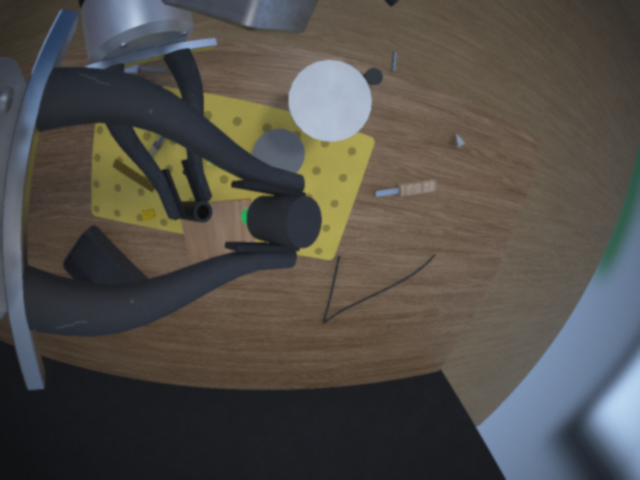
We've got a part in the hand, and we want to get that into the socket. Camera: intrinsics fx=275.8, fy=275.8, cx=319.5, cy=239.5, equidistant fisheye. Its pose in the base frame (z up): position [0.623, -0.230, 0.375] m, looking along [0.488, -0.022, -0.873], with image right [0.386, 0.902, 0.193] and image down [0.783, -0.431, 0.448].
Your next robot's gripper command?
It's lined up and straight, so push it straight in.

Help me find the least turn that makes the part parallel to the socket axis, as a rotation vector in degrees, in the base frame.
[0, 0, 0]

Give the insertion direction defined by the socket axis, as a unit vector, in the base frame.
[-0.10, -0.66, -0.74]

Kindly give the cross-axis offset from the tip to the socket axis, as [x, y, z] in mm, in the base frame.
[0.0, 0.0, 0.0]
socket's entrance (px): x=203, y=212
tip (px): x=247, y=216
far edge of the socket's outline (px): x=209, y=212
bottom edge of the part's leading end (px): x=246, y=224
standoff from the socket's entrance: 43.6 mm
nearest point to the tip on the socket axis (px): x=247, y=216
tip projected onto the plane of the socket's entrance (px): x=203, y=212
